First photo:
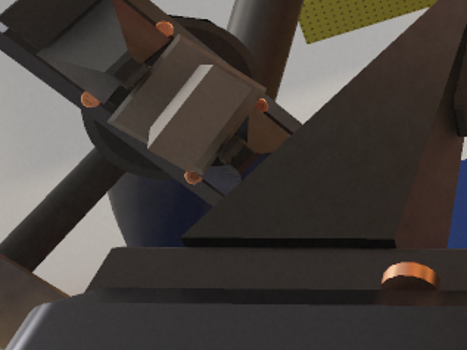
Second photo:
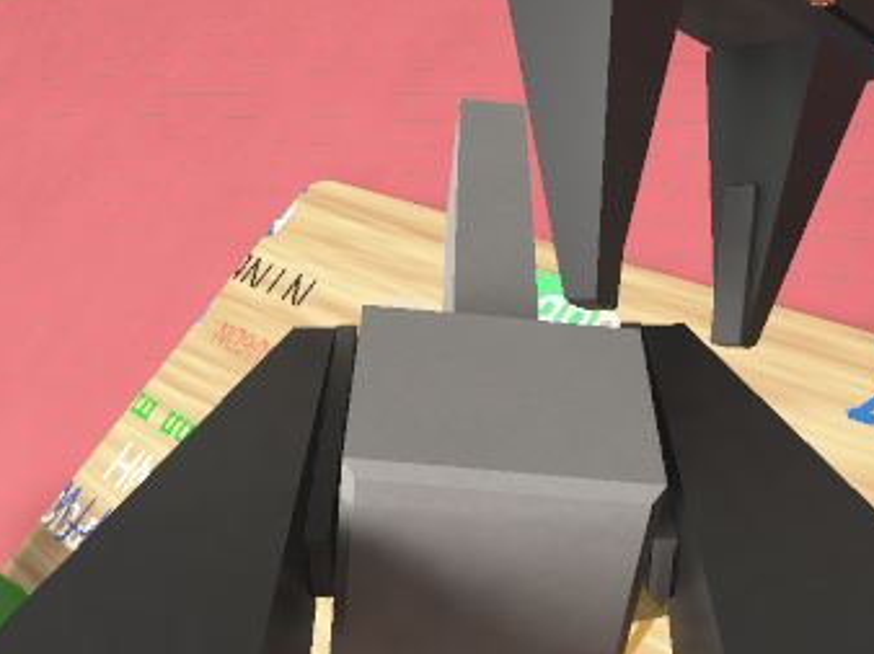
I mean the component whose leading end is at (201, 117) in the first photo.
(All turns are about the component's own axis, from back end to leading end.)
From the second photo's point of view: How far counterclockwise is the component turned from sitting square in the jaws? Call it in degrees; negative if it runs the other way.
-7
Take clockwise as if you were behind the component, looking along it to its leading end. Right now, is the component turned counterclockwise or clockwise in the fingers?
clockwise
